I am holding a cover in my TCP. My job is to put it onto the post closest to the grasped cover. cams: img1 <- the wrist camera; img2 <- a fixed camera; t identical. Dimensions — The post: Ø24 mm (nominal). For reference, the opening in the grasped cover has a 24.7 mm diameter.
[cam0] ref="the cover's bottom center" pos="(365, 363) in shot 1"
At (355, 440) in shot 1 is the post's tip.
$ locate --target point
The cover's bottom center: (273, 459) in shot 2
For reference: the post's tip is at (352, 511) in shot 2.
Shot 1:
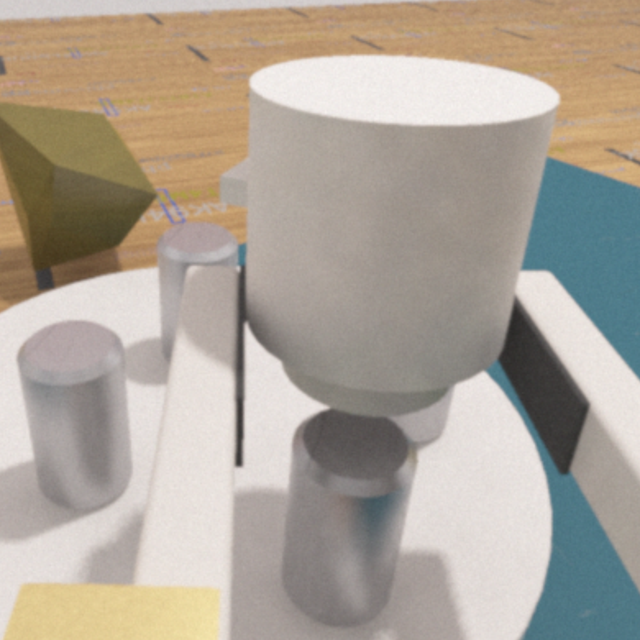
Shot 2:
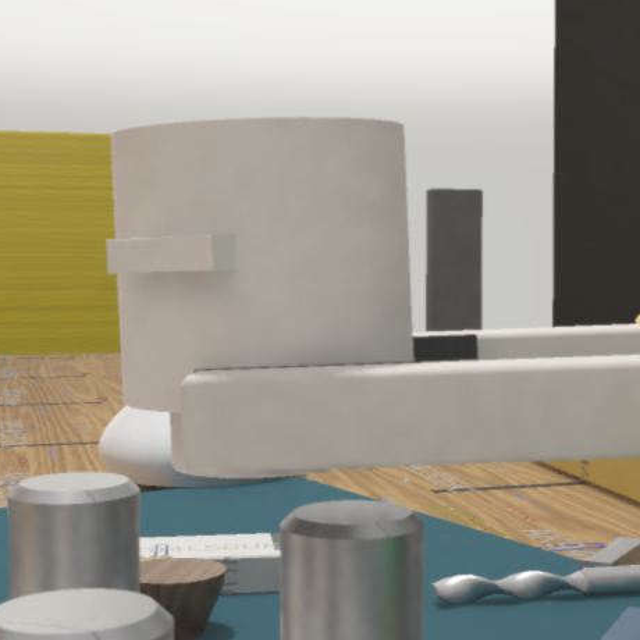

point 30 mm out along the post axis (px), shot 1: (374, 308)
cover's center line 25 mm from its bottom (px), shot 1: (378, 251)
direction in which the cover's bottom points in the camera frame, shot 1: [-0.01, 0.88, 0.47]
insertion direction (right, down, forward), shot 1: [-0.01, 0.86, 0.51]
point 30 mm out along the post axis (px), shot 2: (352, 332)
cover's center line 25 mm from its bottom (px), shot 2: (267, 312)
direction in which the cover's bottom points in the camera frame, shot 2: [0.04, 1.00, 0.03]
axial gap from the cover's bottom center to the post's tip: 8.1 mm
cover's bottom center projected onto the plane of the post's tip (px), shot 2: (273, 507)
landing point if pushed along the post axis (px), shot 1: (360, 394)
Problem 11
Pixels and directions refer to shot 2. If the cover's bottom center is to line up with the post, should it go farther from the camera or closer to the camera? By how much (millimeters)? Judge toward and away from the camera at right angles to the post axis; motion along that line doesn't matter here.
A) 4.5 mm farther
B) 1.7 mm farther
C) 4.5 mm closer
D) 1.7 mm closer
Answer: C
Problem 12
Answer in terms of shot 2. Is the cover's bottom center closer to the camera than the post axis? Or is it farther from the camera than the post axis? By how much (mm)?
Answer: 4.5 mm farther
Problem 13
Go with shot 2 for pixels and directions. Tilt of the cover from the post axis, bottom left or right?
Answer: right
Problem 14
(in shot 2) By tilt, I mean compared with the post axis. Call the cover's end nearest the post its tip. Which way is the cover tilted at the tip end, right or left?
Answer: Right
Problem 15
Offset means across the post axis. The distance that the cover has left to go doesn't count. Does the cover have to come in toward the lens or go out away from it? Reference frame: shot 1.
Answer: in
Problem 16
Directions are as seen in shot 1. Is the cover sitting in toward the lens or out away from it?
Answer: out
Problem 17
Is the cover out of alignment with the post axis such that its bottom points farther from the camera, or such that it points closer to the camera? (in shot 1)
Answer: closer
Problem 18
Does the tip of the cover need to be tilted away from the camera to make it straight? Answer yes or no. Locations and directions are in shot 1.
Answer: yes
